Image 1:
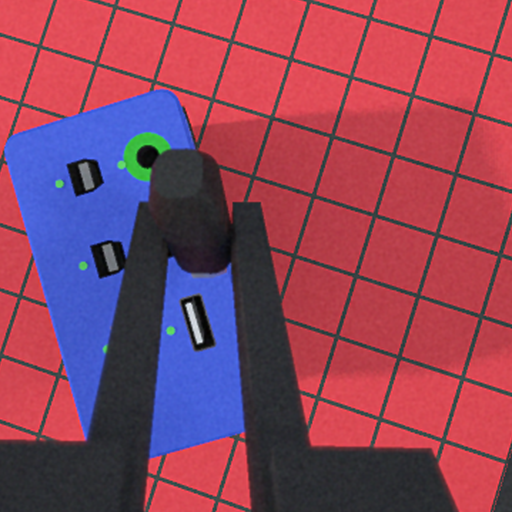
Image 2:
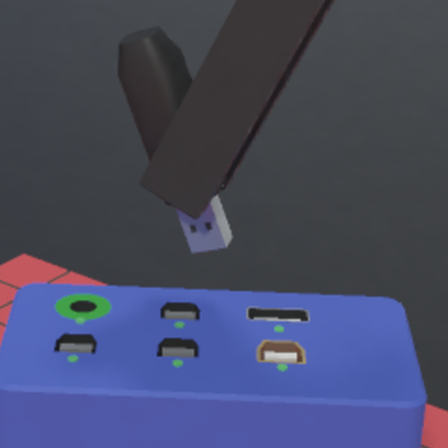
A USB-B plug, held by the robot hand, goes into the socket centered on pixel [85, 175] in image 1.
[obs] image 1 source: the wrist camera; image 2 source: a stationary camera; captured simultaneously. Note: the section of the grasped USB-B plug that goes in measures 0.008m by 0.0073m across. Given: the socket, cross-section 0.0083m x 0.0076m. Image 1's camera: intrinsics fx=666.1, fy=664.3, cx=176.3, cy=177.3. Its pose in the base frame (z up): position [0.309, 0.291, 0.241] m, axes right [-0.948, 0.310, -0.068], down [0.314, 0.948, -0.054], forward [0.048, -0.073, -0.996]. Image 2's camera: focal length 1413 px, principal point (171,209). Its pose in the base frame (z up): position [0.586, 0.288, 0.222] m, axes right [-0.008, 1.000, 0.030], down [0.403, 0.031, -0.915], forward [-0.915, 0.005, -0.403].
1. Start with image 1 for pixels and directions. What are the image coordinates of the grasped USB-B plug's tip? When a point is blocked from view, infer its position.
(210,260)
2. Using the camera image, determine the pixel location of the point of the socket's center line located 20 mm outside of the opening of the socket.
(66,170)
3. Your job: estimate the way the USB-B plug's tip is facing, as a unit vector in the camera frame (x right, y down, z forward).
[0.15, 0.39, 0.91]
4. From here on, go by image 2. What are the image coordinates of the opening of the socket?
(76,343)
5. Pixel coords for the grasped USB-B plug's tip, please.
(214,243)
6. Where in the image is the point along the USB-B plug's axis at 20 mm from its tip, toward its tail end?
(184,158)
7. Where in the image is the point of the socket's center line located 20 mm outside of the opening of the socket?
(76,253)
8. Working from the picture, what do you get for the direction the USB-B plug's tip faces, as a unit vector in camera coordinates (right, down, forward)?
[0.32, 0.88, 0.35]
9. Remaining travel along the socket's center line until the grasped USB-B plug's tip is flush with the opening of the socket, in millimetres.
12.5 mm
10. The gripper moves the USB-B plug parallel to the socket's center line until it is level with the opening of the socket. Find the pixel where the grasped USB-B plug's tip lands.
(212,295)
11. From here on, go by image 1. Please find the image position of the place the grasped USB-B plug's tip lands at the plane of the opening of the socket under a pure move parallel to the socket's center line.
(211,256)
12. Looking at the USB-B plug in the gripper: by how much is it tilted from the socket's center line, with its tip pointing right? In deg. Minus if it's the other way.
4.7
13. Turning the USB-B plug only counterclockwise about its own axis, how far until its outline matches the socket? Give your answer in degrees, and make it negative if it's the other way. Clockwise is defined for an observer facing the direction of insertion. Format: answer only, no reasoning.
17.4
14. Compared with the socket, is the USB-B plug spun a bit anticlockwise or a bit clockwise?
clockwise
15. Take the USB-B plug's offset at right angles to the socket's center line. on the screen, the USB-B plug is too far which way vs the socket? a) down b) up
a
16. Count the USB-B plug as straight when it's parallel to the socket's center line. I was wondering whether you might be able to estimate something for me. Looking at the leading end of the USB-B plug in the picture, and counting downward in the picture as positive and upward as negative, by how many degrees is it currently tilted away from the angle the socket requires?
+20.1°
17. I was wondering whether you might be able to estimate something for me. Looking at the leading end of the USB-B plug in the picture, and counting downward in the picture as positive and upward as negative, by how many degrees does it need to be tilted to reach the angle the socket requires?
-20.1°
